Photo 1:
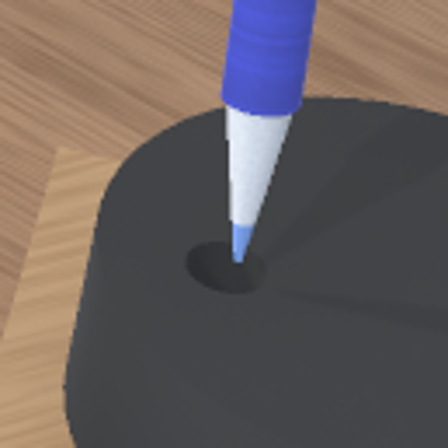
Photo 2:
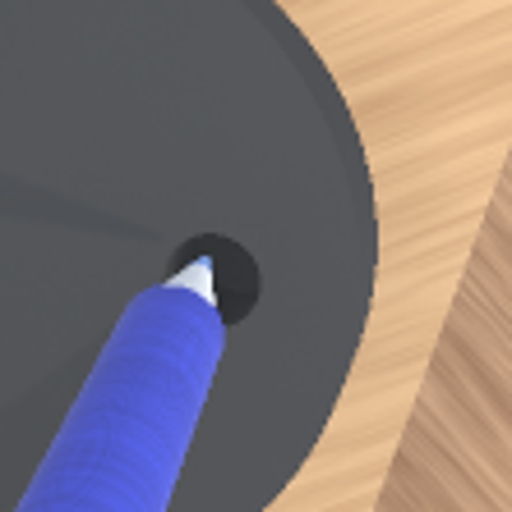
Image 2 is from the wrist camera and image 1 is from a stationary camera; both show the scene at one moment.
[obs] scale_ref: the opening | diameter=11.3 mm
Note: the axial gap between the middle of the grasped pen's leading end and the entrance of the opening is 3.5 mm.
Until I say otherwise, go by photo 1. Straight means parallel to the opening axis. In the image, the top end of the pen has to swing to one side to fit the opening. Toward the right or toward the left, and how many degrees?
Toward the right, 5°
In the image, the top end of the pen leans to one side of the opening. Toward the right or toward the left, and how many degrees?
Toward the left, 5°
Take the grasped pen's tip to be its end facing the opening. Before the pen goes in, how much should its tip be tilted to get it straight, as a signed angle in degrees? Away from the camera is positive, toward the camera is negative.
+8°
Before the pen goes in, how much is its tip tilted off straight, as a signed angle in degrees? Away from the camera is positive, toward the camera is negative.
-8°
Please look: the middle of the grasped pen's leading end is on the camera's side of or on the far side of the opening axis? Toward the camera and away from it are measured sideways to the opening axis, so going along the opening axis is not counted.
camera's side
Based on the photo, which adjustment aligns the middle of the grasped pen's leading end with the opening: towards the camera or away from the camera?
away
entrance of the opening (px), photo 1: [226, 267]
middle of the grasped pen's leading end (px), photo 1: [237, 260]
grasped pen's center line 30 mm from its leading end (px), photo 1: [267, 52]
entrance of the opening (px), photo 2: [212, 281]
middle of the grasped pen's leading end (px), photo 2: [204, 260]
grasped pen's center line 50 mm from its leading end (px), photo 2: [123, 442]
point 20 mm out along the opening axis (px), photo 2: [179, 314]
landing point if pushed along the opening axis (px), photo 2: [210, 255]
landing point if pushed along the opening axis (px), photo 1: [232, 281]
